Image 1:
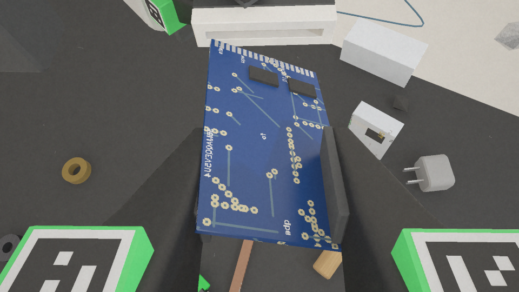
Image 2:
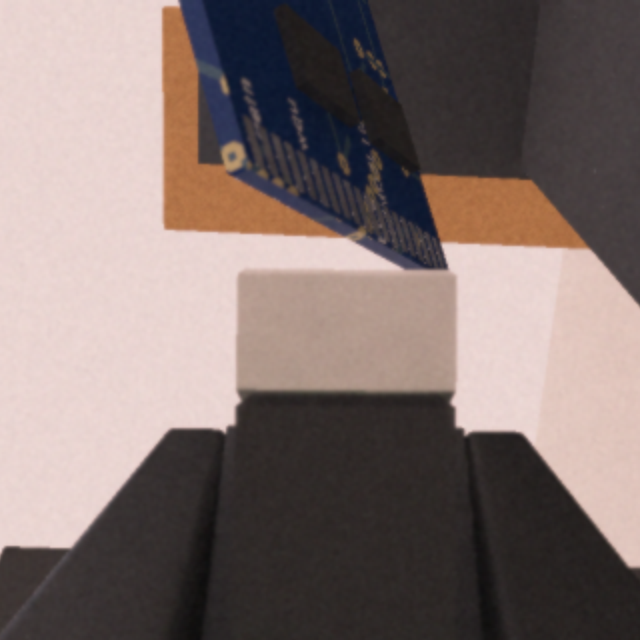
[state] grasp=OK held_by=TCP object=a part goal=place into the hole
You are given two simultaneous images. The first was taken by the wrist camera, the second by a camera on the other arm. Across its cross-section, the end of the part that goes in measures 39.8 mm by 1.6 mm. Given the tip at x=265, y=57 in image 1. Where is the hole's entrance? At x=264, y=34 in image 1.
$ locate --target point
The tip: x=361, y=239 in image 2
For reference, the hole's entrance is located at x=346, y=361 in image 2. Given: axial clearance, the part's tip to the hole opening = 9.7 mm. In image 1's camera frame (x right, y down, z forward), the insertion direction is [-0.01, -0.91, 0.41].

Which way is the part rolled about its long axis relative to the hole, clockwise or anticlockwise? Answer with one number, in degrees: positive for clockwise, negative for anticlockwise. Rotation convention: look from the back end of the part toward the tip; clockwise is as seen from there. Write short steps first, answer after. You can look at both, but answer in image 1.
Across its tip, its midline runs from x=211, y=40 to x=314, y=73
Matched to the hole, that would run from x=209, y=61 to x=321, y=54
So it's rolled about 24° clockwise
Answer: 24

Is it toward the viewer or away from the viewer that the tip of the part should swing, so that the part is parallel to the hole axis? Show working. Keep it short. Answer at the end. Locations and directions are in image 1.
If it were straight, the part would be seen about 51° from end-on
It's seen about 34° from end-on
Its back end leans 51 - 34 = 17° toward the viewer, so its tip points away from the viewer
Answer: Toward

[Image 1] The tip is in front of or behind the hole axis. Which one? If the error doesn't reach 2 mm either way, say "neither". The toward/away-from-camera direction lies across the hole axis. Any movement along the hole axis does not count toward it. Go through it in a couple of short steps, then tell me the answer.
Image 1: tip at x=265, y=57, hole at x=264, y=34
Image 2: tip at x=361, y=239, hole at x=346, y=361
Let g be the gap along the axis, d the offset away from image 1's camera, and s the offset to the right in image 1
s ≈ 0.3 mm
In image 1 it looks 7.8 mm out along the axis: 0.73 g + 0.68 d = 7.8
In image 2 it looks 1.1 mm across the axis (right is positive): 1.0 d = 1.1
Solving: g = 9.7 mm, d = 1.1 mm
Answer: neither

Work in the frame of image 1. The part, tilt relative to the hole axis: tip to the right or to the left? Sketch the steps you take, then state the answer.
Tip at x=265, y=57
50 mm back along its center line: x=277, y=171
If it were straight, that would be at x=268, y=195
The difference has a component of 9.2 px to the right
At about 3.67 px/mm, that's 9.2 / 3.67 = 2.5 mm
Its back end leans asin(2.5 / 50) = 3° that way, so its tip points to the left
Answer: Left

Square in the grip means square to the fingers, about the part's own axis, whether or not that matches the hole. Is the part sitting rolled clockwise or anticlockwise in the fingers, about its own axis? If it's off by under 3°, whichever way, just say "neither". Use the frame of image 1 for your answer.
Clockwise
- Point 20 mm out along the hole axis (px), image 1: x=265, y=80
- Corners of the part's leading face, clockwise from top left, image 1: x=211, y=38, x=315, y=72, x=313, y=75, x=210, y=42
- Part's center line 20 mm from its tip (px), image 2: x=292, y=6
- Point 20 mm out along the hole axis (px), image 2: x=349, y=108
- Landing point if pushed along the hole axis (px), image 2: x=360, y=362
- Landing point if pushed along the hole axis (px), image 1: x=265, y=36

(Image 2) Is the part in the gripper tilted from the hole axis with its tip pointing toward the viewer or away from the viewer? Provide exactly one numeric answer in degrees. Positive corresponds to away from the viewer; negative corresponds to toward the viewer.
-3
